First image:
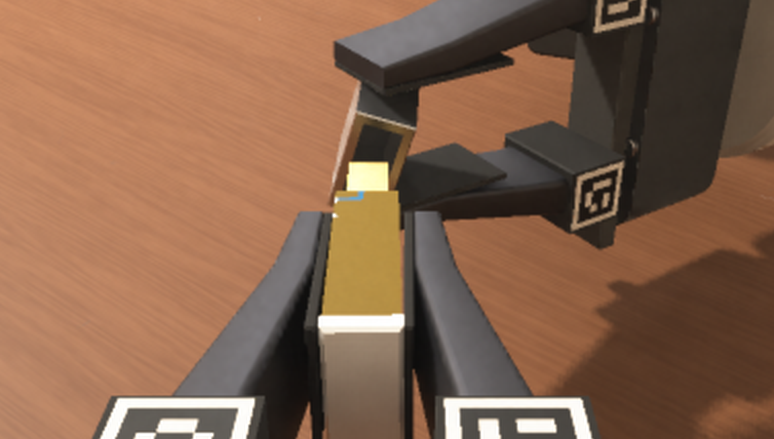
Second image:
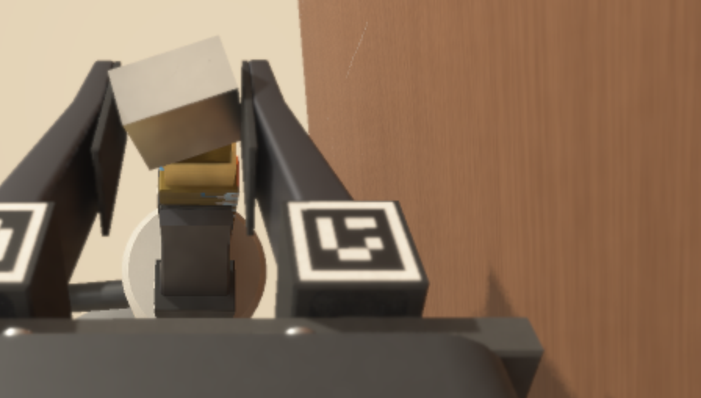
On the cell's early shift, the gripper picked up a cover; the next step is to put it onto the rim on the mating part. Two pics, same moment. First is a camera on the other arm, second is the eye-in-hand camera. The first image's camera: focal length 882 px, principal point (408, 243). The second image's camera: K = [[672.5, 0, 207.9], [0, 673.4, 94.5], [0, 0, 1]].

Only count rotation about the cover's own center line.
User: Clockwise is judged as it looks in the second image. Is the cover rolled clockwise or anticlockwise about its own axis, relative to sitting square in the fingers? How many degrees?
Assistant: 17.1° anticlockwise
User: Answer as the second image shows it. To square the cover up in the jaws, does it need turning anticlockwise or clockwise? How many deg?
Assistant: 17.1° clockwise
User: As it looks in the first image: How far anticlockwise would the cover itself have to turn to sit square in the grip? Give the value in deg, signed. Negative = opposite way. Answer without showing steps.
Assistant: 17.1
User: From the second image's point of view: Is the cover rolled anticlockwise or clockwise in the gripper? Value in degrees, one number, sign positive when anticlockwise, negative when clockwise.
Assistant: 17.1
